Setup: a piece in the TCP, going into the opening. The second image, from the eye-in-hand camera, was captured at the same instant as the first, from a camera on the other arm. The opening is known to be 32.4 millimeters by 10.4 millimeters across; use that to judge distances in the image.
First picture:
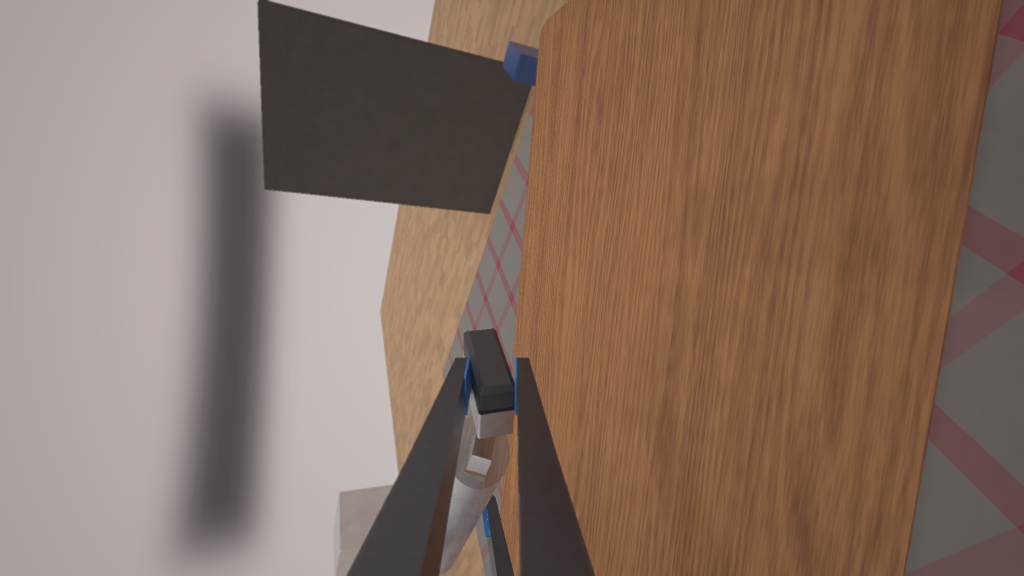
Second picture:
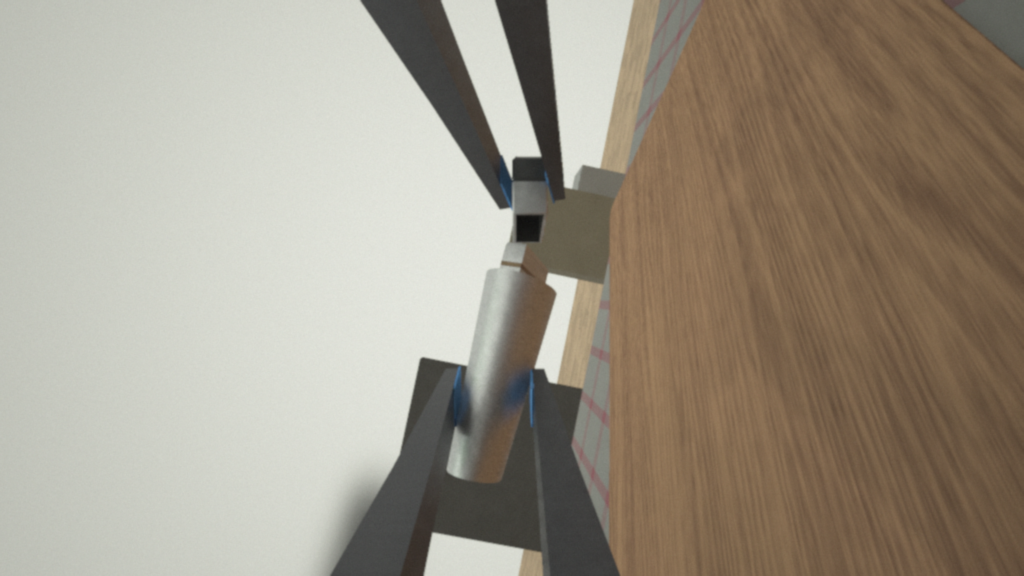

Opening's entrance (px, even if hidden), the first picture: [486, 401]
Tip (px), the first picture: [486, 429]
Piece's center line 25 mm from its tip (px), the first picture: [471, 469]
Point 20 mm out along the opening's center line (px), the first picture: [484, 435]
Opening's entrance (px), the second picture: [528, 229]
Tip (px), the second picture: [529, 256]
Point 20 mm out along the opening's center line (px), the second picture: [529, 277]
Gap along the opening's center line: 13 mm
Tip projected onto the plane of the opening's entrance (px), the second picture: [528, 226]
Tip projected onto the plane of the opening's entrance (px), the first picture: [487, 408]
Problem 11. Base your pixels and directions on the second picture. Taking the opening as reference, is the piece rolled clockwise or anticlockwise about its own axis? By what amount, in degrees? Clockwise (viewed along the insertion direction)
20 degrees anticlockwise
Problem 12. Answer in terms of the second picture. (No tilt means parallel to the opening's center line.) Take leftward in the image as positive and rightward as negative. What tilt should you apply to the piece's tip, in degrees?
14°
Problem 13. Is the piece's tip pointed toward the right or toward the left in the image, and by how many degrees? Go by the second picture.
Toward the right, 14°
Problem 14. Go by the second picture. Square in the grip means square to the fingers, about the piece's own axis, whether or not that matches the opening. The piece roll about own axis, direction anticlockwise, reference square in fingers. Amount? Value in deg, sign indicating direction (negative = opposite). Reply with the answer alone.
20
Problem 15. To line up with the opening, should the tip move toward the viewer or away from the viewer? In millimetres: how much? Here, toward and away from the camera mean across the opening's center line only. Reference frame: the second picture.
3 mm away
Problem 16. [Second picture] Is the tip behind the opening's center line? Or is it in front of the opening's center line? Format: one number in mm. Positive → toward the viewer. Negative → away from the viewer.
3
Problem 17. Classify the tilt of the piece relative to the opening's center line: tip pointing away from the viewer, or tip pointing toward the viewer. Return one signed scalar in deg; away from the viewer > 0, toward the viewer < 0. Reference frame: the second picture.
0
